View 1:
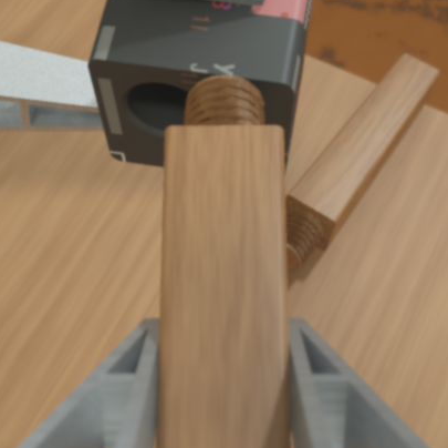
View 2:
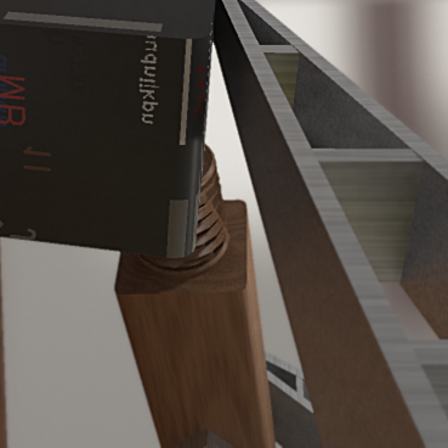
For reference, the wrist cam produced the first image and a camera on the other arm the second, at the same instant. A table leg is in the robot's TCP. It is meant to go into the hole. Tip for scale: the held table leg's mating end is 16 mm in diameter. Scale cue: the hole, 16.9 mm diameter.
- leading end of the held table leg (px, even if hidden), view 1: [224, 104]
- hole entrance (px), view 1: [165, 111]
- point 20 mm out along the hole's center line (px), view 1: [145, 192]
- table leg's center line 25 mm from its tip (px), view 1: [224, 199]
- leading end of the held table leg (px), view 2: [166, 162]
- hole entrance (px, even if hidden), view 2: [101, 186]
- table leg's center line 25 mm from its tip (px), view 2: [189, 278]
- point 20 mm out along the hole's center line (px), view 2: [97, 302]
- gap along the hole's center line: 2 mm
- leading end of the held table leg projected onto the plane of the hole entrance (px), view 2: [167, 148]
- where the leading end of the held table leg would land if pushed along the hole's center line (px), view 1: [226, 94]

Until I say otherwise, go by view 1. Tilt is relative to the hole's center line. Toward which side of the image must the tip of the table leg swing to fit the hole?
Right

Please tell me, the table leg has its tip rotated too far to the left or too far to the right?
Too far to the left.

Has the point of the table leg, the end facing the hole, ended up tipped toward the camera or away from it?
Away from it

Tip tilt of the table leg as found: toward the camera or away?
As found, the tip is tilted 13° away from the camera.

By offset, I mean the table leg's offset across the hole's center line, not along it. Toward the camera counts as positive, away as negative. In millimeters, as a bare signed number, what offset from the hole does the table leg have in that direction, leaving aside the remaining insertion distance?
11

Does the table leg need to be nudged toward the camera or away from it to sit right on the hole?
Away from it
